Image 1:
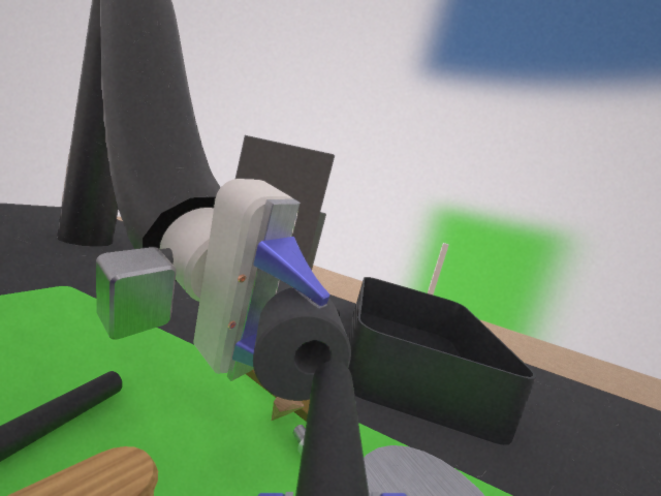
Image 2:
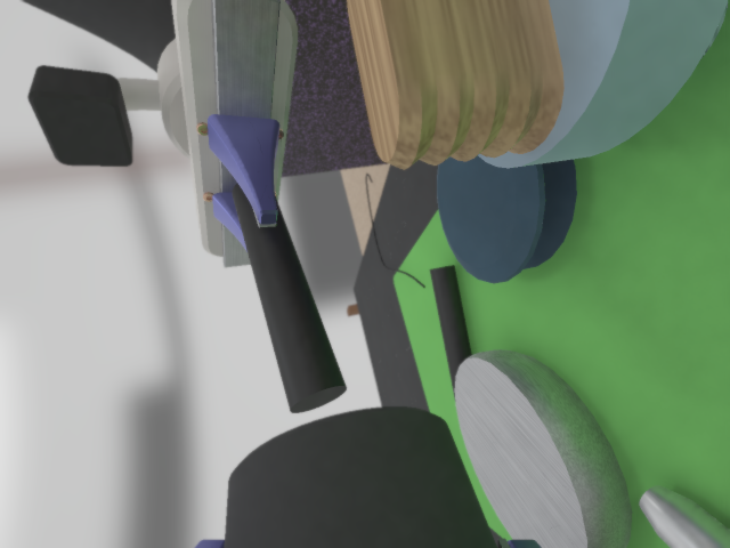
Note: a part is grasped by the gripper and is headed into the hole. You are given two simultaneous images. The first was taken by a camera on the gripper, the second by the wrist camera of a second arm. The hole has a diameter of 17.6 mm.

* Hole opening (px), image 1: (313, 357)
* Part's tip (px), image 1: (332, 380)
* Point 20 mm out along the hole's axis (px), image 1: (317, 385)
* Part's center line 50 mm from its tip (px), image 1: (332, 470)
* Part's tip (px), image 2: (319, 399)
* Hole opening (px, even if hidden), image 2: (337, 464)
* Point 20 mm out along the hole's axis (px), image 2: (325, 384)
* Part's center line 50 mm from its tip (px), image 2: (276, 265)
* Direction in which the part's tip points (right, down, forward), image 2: [0.39, 0.77, -0.51]
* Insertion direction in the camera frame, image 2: [0.23, 0.67, -0.71]
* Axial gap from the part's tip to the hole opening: 19.1 mm
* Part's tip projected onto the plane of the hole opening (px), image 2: (329, 474)
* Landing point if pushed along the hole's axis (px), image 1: (326, 355)
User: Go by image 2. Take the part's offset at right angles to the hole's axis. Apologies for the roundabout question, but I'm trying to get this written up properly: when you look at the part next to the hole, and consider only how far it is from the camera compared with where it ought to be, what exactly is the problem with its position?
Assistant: It's too far from the camera
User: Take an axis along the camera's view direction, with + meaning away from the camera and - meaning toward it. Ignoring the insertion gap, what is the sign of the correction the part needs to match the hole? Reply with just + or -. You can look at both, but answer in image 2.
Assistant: -
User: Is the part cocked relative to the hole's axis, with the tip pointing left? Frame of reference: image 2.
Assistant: No
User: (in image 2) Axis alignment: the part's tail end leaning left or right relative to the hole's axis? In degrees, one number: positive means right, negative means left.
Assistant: -10
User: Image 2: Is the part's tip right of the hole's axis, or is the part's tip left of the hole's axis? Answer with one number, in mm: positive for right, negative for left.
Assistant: -2.3
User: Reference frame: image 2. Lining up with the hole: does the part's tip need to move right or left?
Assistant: Right
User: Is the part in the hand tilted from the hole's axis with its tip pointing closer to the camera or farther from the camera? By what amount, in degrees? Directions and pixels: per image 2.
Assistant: Farther, 12°
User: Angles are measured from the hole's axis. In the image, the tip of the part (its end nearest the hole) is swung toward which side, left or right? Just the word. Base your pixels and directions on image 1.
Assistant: right
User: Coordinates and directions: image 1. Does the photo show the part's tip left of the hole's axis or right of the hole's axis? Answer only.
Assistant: Right
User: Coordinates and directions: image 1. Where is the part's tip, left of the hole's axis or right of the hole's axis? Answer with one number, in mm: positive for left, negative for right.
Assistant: -6.5
